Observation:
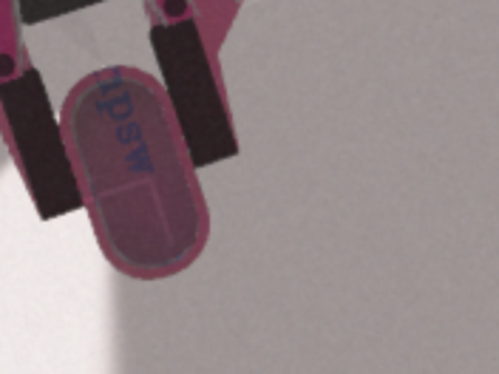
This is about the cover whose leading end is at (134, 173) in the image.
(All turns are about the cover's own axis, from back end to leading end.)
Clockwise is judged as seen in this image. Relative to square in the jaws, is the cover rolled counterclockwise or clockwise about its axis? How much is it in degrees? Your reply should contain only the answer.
0°
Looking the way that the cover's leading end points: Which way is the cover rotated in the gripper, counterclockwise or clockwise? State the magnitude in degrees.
0°
